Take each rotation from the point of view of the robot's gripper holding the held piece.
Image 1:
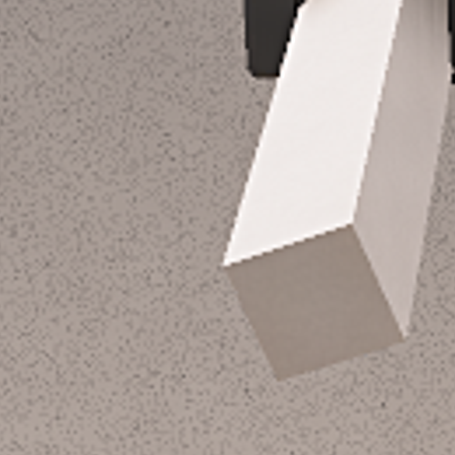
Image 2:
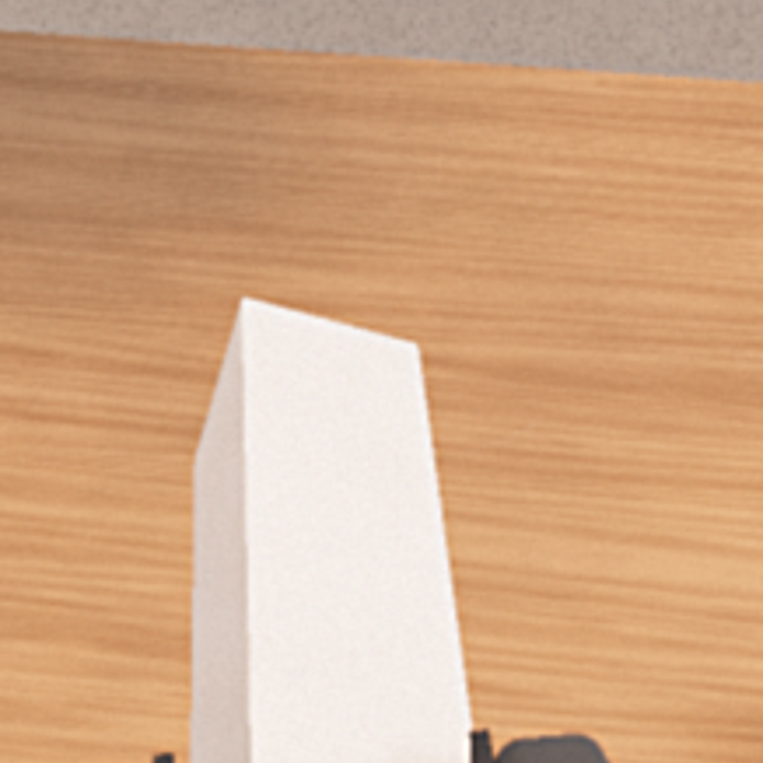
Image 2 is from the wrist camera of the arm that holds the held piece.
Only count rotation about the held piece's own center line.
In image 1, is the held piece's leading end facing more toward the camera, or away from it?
Toward
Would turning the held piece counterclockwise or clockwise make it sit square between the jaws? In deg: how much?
Counterclockwise, 21 degrees
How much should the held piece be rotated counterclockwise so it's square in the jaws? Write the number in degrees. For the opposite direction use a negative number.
21
